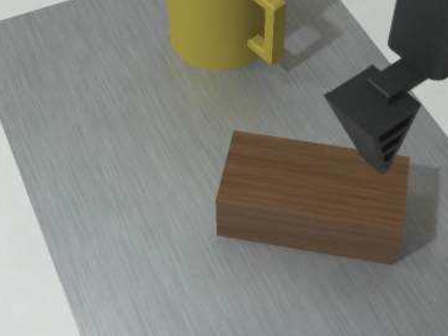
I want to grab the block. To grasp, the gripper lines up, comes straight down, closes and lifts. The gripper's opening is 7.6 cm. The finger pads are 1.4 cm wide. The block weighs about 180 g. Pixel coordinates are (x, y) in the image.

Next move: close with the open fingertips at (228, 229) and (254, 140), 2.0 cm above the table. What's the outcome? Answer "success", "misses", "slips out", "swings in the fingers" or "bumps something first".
success
